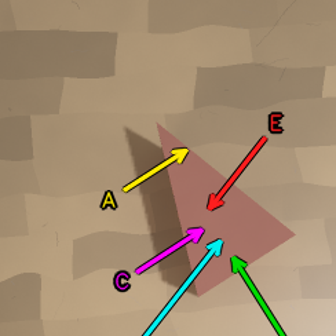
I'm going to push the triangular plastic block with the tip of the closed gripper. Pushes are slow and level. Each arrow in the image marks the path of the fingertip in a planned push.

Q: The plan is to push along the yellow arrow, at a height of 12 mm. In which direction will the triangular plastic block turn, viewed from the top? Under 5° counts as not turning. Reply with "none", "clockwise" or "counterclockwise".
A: clockwise
